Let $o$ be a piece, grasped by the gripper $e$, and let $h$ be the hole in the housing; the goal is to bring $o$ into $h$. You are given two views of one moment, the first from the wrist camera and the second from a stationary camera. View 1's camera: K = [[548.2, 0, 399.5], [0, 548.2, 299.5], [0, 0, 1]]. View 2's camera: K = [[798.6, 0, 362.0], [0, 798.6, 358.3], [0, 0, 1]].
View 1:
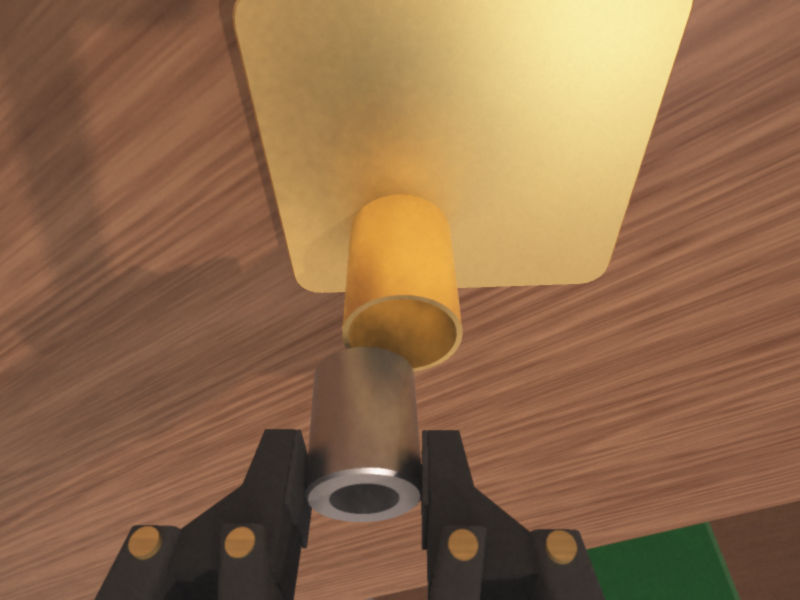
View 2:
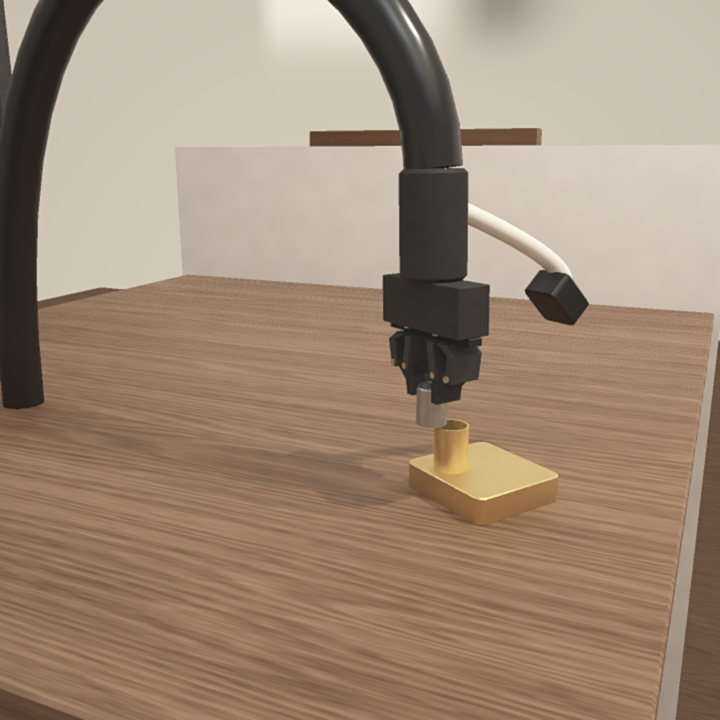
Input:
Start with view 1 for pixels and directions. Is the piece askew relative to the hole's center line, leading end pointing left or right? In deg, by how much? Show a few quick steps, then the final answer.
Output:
Leading end at (364,378)
20 mm back along its center line: (364,459)
If it were straight, that would be at (361,459)
The difference has a component of 3.2 px right
At about 4.97 px/mm, that's 3.2 / 4.97 = 0.6 mm
Its tail end leans asin(0.6 / 20) = 2° that way, so its leading end points left
Answer: 2 deg left
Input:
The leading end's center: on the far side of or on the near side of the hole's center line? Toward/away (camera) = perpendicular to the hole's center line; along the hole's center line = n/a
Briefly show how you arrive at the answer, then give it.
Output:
View 1: leading end at (364,378), hole at (402,336)
View 2: leading end at (430,422), hole at (451,425)
Let g be the gap along the axis, d the offset away from view 1's camera, and s the offset to the right in view 1
s ≈ -8.3 mm
In view 1 it looks 9.2 mm out along the axis: 0.77 g + 0.64 d + 0.03 s = 9.2
In view 2 it looks 1.4 mm out along the axis: 0.94 g - 0.2 d - 0.27 s = 1.4
Solving: g = 1.8 mm, d = 12.6 mm
Answer: Far side
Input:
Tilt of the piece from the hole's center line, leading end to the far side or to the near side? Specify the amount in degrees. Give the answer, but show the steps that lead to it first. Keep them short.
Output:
If it were straight, the piece would be seen about 54° from end-on
It's seen about 54° from end-on
Its tail end leans 54 - 54 = 0°
Answer: 0 deg
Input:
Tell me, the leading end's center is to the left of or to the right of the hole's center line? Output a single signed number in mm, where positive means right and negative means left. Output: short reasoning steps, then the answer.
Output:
Leading end at (364,378), hole at (402,336)
Gap along the axis ≈ 1.8 mm
Pushed straight in, it lands at (364,372)
Its miss has a component of 37.5 px left
Scale that way ≈ 4.53 px/mm
Offset = 37.5 / 4.53 = 8.3 mm
Answer: -8.3
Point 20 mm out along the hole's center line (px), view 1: (404,418)
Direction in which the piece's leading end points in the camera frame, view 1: [-0.05, -0.72, 0.69]
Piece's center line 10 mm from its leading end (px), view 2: (431,409)
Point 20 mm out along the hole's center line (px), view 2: (452,399)
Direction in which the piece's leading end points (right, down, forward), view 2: [-0.01, 0.96, 0.28]
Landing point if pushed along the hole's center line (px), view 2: (430,424)
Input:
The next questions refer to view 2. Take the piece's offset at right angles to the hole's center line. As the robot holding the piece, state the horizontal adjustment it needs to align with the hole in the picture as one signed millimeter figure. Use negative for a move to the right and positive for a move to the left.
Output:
-15.1 mm
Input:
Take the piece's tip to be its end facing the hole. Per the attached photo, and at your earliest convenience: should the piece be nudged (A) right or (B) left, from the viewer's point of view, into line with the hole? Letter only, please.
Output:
A
